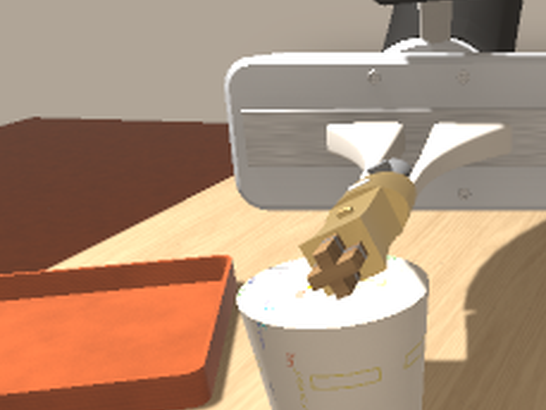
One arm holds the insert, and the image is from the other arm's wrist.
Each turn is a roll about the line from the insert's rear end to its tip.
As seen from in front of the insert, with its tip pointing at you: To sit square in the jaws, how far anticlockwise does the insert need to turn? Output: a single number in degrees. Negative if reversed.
-25
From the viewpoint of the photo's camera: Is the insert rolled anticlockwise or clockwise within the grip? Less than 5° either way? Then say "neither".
Anticlockwise
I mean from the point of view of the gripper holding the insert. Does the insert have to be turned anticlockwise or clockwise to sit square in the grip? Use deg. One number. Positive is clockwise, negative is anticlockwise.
-25
